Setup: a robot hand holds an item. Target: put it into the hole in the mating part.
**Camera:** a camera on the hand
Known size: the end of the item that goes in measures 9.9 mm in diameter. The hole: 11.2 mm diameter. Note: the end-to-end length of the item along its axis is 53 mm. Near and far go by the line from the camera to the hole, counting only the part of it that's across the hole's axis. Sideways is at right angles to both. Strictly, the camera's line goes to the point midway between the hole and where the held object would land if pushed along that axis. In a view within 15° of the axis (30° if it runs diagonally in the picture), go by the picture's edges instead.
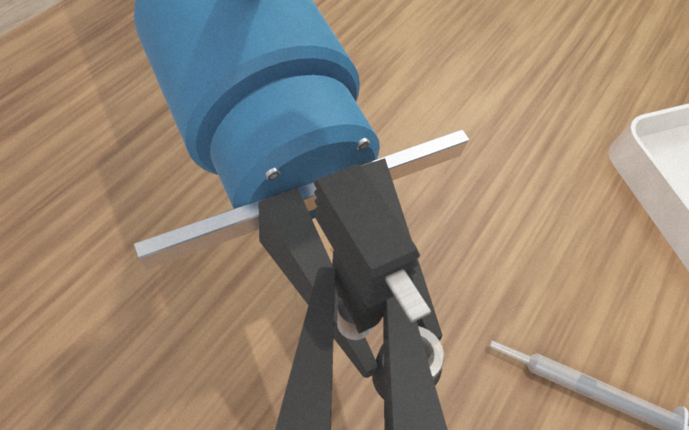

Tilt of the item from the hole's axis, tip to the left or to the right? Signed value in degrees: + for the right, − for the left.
4
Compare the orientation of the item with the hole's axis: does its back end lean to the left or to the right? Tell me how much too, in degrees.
left, 4 deg
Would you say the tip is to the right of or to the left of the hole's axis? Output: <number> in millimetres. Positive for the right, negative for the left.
-19.1
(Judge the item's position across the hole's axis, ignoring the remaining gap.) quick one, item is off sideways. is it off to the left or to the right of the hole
to the left
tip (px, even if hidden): (355, 323)
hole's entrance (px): (415, 352)
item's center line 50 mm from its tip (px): (364, 222)
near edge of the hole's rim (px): (409, 369)
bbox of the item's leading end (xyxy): [338, 307, 371, 339]
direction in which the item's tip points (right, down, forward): [-0.01, 0.57, 0.82]
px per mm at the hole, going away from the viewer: 3.1
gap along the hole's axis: 16.8 mm
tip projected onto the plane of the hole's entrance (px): (349, 345)
